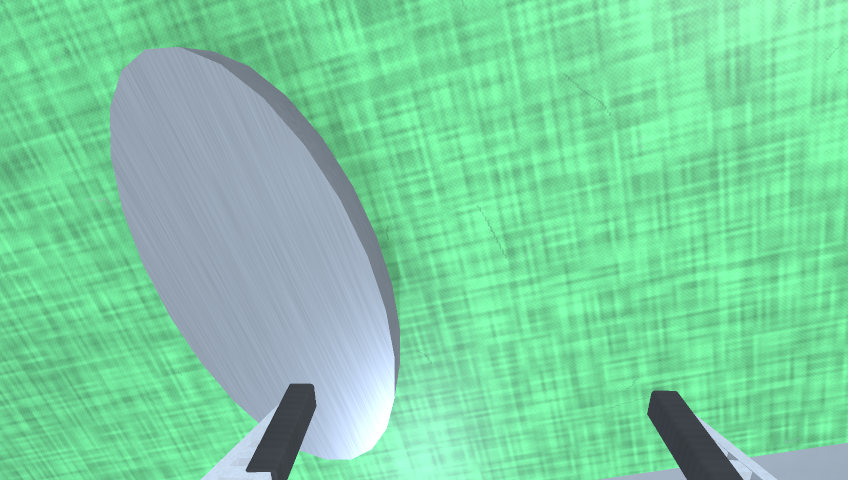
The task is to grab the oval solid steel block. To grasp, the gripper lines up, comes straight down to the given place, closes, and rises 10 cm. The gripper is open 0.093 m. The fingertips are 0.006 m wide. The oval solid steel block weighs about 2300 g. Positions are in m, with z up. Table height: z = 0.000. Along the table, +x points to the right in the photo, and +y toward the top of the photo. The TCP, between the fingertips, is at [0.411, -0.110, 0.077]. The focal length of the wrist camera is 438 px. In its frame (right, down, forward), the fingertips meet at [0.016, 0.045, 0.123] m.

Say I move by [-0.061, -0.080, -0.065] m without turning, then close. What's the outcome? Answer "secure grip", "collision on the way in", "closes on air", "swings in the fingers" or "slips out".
slips out

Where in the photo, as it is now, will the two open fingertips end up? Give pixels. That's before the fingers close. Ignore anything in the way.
[242, 435] and [431, 440]
